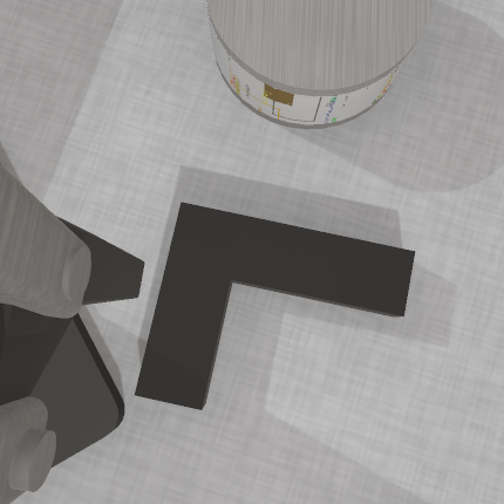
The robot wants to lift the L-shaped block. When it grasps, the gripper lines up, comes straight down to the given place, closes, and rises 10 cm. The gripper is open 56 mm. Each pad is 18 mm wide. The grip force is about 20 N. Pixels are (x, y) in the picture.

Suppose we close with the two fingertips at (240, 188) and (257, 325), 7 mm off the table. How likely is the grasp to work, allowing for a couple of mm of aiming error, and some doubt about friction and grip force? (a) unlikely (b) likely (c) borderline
b
